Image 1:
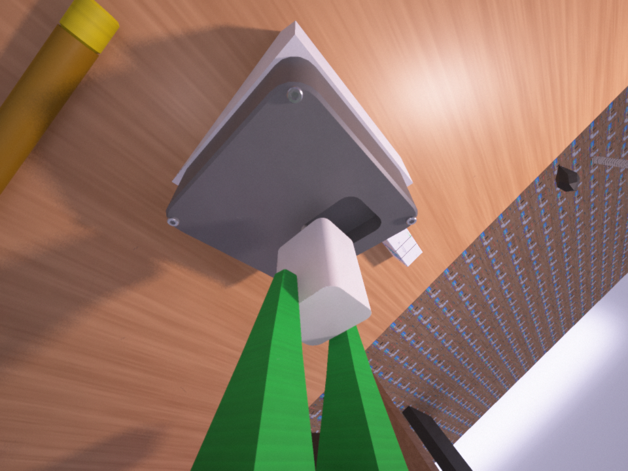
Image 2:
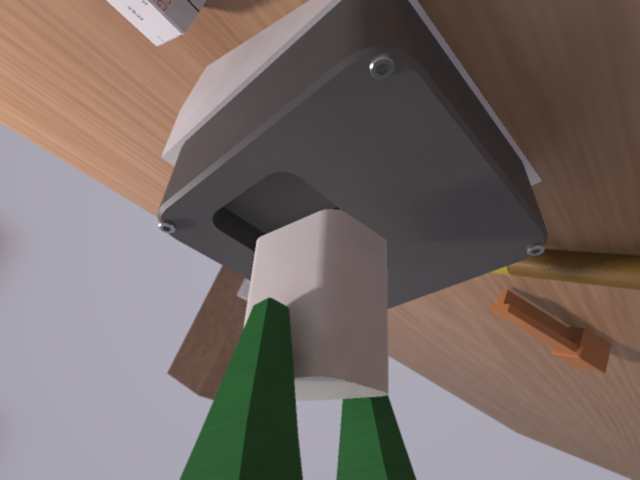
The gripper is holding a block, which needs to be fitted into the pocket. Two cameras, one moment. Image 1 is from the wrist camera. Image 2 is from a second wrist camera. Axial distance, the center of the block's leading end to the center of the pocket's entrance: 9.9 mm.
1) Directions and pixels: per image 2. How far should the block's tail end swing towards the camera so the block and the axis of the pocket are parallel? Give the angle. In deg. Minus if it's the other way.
+10

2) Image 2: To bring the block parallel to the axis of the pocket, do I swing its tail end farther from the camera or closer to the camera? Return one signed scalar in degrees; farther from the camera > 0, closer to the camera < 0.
-10

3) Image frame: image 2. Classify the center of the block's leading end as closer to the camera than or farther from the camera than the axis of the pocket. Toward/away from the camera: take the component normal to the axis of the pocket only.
Closer

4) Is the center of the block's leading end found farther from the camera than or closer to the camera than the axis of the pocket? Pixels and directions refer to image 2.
Closer

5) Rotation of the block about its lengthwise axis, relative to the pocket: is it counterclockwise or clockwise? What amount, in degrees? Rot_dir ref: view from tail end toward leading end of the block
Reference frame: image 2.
Clockwise, 1°

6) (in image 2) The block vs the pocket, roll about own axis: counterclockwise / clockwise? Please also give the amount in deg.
Clockwise, 1°
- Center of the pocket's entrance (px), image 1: (341,227)
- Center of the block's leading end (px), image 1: (315,248)
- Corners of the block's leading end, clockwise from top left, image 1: (273,252), (322,213), (356,244), (309,277)
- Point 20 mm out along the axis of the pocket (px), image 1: (346,261)
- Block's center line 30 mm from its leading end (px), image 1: (320,301)
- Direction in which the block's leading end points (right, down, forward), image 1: [-0.06, -0.61, 0.79]
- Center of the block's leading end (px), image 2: (320,242)
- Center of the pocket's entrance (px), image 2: (277,220)
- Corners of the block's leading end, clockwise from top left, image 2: (249,241), (334,204), (393,244), (310,271)
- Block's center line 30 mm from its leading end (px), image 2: (312,356)
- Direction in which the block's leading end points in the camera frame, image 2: [0.06, -0.88, 0.47]
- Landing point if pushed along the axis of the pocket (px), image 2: (322,214)
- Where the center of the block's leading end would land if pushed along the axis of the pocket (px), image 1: (314,232)

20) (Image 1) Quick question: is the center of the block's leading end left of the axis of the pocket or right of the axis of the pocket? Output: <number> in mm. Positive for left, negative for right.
+13
